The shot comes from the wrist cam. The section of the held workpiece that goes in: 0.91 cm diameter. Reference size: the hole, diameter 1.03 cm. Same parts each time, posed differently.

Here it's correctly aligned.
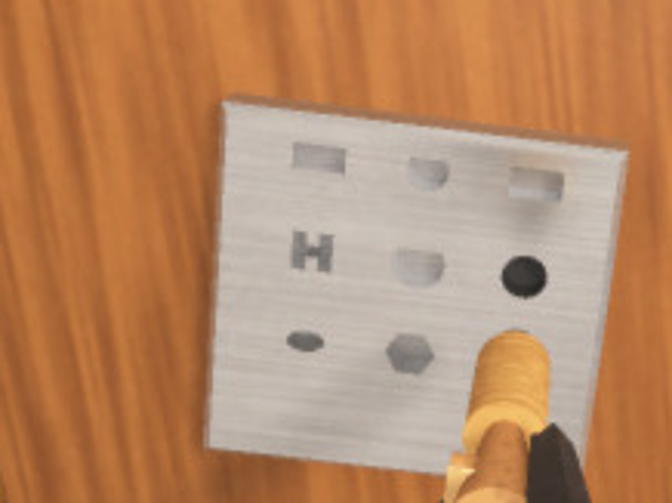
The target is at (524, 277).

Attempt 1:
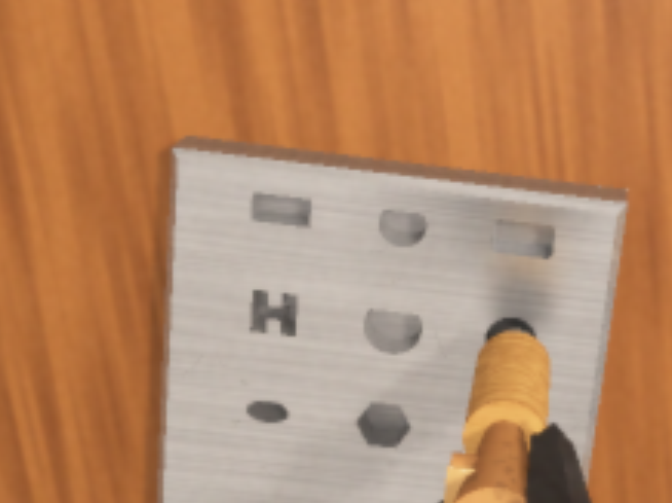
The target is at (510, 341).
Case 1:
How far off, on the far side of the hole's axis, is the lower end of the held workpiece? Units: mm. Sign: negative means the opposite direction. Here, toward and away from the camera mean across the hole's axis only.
-2
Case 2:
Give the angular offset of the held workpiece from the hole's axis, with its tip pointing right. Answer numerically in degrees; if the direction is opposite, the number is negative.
0
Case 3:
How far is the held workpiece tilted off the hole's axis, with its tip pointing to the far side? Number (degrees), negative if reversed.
0
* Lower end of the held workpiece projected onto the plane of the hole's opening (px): (517, 332)

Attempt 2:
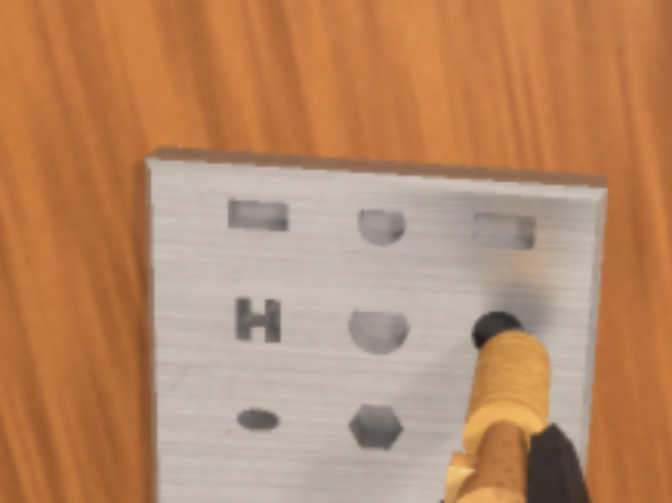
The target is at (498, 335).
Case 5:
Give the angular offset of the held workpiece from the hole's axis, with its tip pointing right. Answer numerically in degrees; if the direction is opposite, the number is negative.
0
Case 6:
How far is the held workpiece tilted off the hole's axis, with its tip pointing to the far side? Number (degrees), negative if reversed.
0
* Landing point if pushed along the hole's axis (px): (517, 337)

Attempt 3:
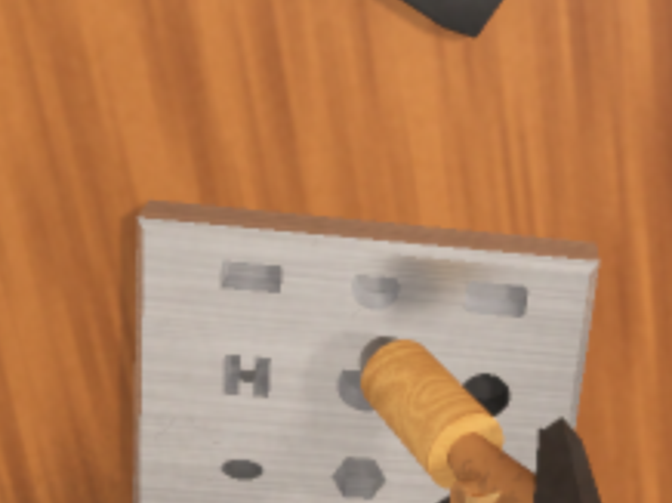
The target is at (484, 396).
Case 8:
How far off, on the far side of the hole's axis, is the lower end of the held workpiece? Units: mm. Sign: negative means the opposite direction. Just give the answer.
-14
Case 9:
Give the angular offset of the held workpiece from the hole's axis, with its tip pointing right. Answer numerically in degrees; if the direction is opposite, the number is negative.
-29
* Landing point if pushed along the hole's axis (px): (386, 325)

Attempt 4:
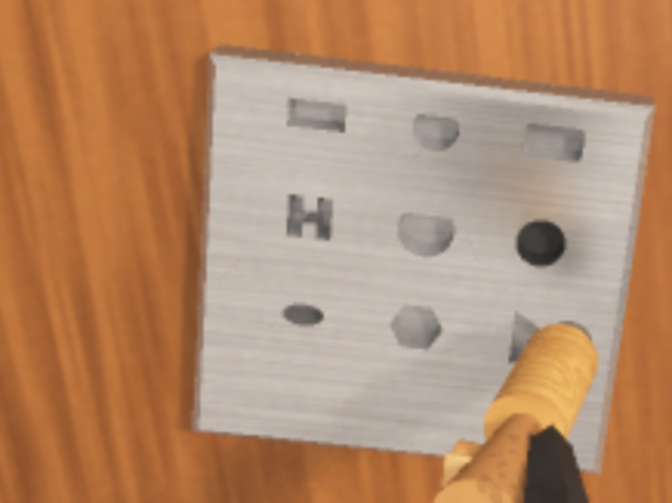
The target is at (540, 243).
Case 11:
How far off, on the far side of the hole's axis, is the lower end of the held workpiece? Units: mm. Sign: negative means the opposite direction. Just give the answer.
12
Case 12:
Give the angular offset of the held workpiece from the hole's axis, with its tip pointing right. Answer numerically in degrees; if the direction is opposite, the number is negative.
13
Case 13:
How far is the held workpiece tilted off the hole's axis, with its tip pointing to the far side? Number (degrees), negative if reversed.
0
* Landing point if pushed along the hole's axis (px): (569, 297)

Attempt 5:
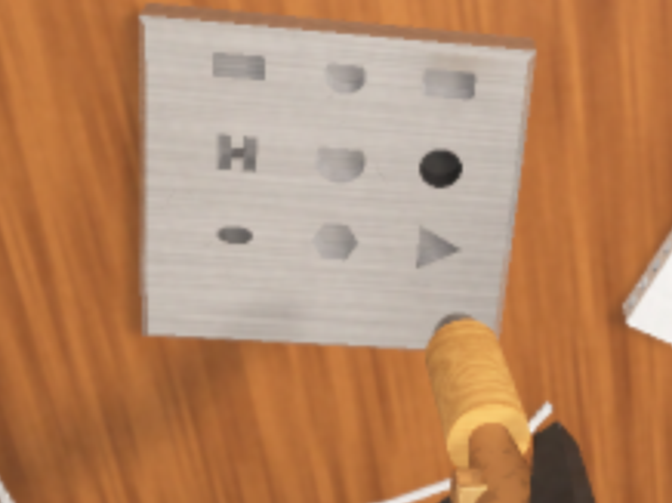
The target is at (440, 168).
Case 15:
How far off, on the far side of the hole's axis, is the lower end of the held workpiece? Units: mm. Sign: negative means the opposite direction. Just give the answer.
3
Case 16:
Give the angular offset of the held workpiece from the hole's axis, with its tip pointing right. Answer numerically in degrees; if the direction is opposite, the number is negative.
-8
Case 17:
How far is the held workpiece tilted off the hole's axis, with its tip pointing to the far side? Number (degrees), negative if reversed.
3
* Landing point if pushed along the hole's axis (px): (452, 178)

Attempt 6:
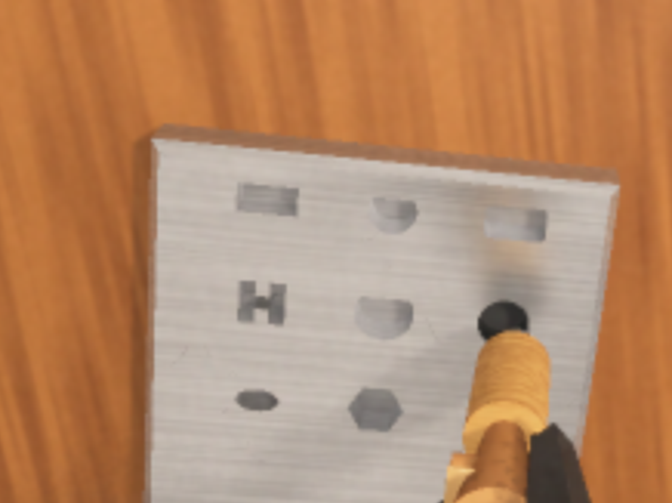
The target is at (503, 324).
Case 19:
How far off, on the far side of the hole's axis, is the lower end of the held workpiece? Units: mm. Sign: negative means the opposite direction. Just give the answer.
1
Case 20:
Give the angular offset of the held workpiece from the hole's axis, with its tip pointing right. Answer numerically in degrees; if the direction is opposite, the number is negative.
4
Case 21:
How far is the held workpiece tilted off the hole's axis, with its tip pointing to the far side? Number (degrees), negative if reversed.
4
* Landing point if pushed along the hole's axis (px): (515, 330)

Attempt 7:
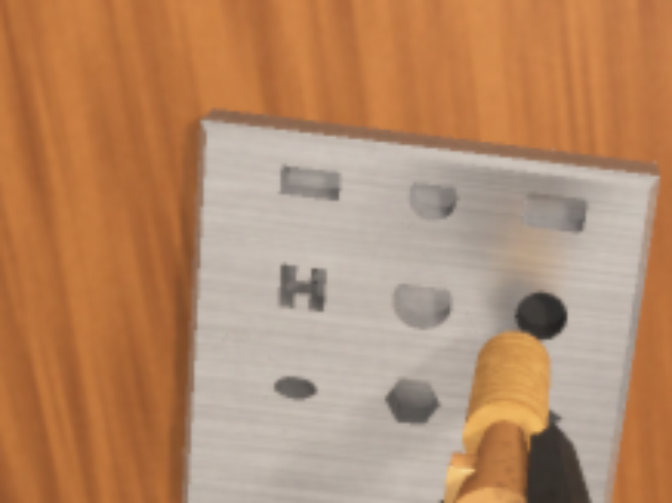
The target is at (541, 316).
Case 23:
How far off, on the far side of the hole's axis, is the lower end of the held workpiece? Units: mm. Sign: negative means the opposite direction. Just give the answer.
4
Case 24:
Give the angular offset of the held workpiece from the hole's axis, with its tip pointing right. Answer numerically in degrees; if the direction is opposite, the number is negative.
0
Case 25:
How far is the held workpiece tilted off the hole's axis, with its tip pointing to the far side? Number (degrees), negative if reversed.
0
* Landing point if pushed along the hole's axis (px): (517, 334)
